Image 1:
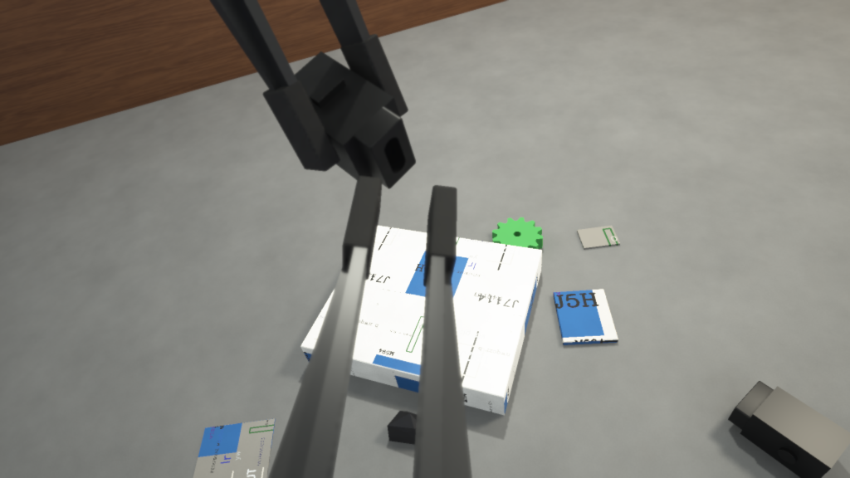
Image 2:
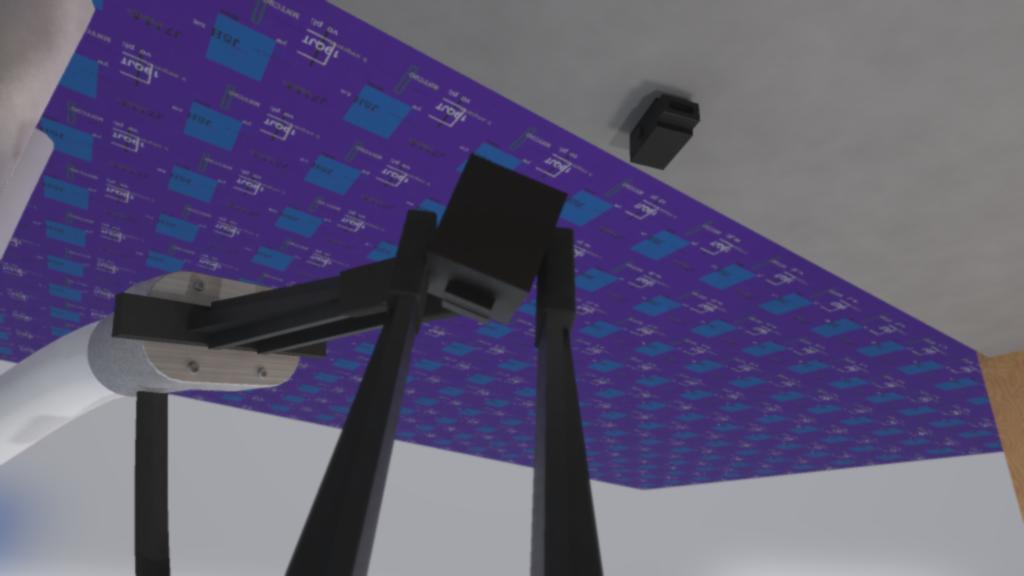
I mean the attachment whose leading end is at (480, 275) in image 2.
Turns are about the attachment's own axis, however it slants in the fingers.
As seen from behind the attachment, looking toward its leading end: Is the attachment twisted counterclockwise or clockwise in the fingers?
clockwise

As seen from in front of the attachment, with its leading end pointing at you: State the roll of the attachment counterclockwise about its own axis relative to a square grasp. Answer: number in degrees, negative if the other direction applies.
15

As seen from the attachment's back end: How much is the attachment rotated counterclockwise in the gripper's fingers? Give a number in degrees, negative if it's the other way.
-15

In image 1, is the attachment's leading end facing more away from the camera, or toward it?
toward
